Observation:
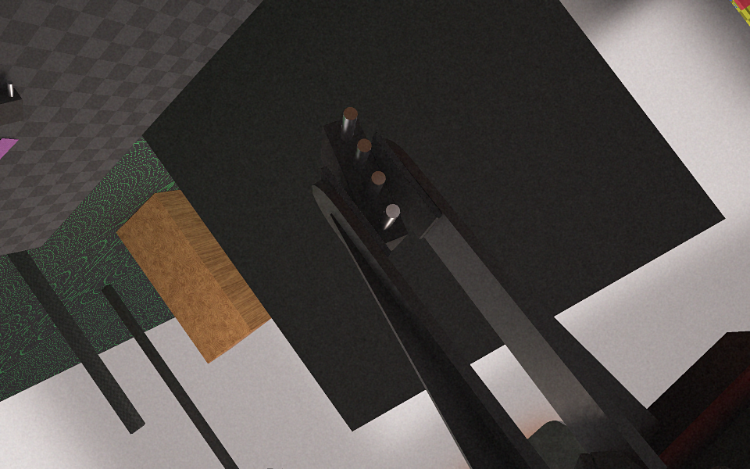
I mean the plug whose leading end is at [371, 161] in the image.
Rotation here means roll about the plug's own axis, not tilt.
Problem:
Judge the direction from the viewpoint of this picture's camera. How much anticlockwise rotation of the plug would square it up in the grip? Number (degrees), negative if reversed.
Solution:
14
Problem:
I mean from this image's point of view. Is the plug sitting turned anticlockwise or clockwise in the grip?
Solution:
clockwise
